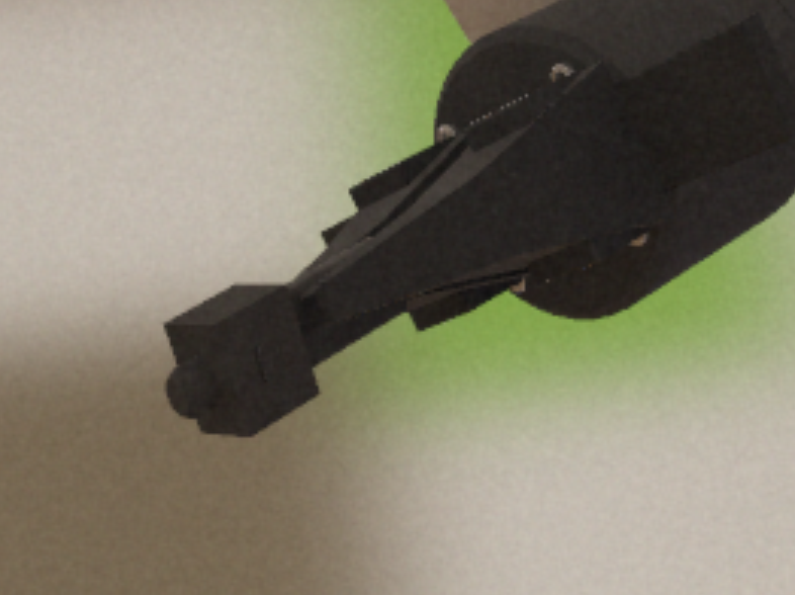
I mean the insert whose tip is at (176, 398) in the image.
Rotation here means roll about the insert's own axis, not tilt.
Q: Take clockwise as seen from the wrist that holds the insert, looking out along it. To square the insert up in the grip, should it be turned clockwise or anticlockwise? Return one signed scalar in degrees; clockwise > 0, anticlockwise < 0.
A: 16.4
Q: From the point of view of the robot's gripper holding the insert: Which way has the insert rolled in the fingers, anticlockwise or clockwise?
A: anticlockwise
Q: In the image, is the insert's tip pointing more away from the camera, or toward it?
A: toward
